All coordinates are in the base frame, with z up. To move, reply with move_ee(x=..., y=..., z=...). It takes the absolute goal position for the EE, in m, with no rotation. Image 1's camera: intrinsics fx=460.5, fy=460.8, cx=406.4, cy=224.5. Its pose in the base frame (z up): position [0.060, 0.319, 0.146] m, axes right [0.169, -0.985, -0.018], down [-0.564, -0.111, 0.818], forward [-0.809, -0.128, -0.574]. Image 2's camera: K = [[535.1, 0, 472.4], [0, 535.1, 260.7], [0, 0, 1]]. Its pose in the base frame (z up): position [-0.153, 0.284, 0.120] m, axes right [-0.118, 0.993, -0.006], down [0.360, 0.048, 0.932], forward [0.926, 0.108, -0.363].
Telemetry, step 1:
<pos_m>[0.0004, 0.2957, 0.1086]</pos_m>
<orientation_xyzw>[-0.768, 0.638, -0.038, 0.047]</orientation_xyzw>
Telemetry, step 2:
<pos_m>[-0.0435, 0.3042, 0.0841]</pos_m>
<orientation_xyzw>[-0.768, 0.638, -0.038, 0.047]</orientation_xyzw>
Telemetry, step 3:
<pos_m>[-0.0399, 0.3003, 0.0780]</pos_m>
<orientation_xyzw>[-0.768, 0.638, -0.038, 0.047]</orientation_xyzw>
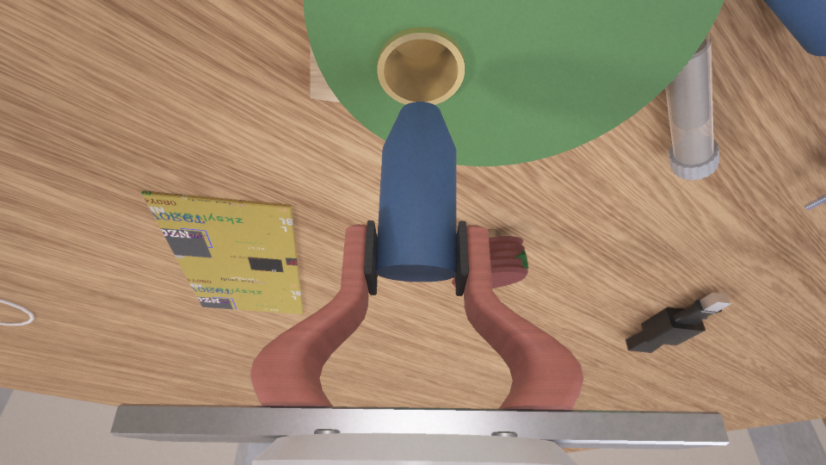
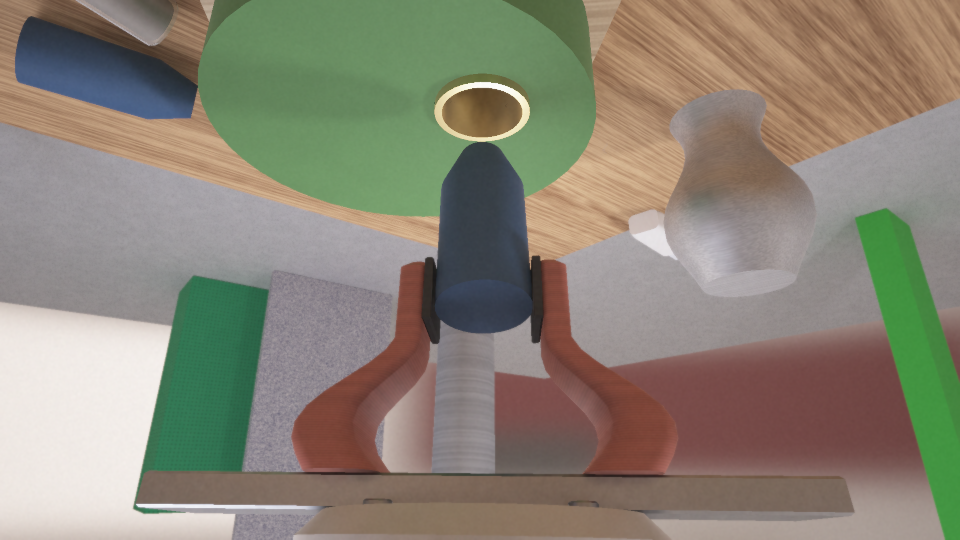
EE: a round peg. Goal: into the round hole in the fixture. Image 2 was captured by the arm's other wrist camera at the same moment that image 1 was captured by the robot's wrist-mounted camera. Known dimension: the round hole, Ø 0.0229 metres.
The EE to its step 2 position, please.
move_ee(x=-0.0435, y=0.3042, z=0.0841)
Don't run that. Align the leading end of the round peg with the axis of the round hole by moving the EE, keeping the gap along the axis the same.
move_ee(x=-0.0379, y=0.3006, z=0.0780)
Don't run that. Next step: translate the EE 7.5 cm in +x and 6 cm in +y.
move_ee(x=0.0351, y=0.3603, z=0.0780)
